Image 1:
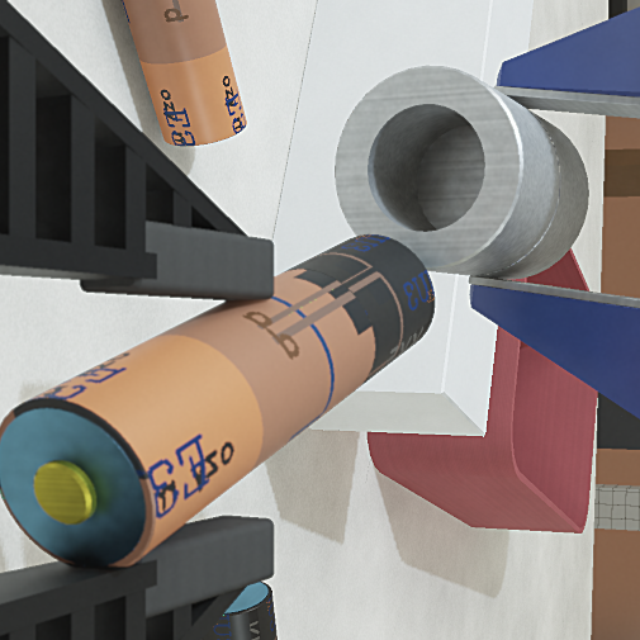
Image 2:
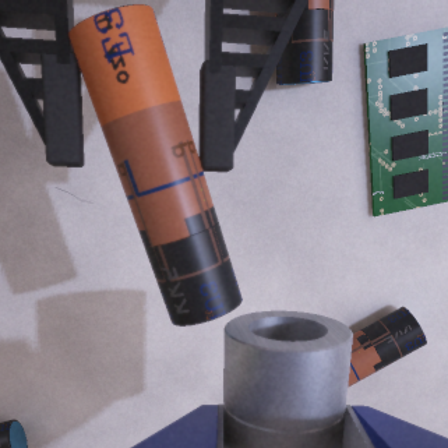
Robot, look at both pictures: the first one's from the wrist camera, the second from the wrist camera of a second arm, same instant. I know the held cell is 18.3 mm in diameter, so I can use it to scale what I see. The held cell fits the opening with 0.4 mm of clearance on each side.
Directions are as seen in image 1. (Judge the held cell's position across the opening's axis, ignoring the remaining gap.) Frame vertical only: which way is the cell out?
Toward the bottom
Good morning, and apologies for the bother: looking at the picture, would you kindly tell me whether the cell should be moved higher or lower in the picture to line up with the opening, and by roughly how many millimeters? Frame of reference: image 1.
Higher, by 19.6 mm
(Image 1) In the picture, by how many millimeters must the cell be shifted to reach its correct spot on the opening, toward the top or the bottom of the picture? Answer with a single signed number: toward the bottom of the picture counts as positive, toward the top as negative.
-19.6 mm
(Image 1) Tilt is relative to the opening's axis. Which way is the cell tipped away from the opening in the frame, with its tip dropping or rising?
rising
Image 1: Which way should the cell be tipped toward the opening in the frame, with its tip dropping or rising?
dropping
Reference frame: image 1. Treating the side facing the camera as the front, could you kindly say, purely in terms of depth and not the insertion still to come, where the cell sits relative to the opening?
Behind it
